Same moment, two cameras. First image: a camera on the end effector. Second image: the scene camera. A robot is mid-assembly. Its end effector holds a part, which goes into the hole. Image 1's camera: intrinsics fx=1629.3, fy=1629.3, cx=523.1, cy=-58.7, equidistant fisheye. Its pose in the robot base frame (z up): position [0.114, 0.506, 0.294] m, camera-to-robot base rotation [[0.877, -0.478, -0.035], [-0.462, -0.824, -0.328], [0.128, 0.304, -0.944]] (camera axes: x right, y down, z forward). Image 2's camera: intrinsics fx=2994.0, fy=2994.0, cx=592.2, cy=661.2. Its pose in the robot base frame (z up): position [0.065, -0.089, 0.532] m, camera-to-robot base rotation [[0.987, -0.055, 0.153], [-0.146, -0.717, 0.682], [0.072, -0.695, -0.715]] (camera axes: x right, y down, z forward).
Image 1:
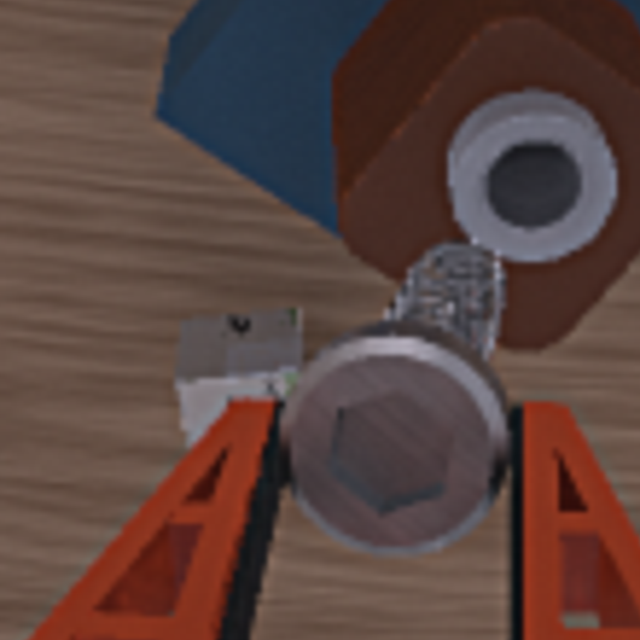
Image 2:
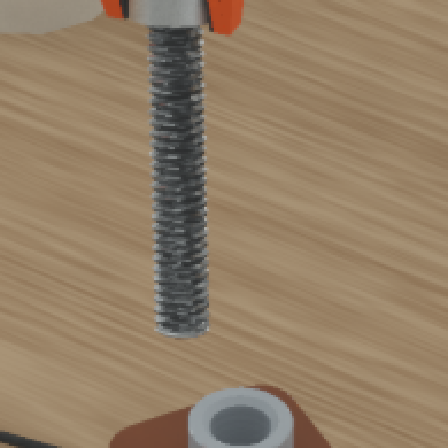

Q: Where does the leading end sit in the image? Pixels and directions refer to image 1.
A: [459, 285]
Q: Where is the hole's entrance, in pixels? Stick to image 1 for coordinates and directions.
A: [535, 190]
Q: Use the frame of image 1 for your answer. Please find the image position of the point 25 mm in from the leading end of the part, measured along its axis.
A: [442, 326]
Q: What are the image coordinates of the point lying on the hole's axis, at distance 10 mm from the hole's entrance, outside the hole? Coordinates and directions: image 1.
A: [545, 224]
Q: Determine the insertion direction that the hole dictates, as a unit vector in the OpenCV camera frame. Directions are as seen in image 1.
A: [-0.13, -0.30, 0.94]
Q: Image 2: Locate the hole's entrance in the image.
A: [240, 420]
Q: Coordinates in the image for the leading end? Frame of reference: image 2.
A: [182, 330]
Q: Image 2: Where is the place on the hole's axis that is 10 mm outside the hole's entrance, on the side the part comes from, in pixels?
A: [239, 385]
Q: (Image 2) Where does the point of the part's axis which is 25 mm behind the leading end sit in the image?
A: [179, 216]
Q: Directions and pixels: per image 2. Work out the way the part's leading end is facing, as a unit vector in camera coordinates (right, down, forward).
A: [-0.03, 0.91, 0.41]
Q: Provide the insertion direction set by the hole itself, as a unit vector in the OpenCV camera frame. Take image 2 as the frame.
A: [-0.07, 0.69, 0.72]
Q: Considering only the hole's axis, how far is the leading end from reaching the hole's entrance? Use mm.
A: 22.1 mm
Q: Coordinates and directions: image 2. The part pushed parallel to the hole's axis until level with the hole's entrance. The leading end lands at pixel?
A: [185, 408]
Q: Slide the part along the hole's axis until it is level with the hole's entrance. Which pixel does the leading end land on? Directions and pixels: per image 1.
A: [444, 204]
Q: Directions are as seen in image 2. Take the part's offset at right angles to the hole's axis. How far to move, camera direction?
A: 4.1 mm toward the camera.
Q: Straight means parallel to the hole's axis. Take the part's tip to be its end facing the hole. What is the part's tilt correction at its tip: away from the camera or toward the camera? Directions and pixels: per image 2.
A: The tip needs 22° away from the camera.
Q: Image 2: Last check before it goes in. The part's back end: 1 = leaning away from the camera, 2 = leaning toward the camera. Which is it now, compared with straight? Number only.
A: 1
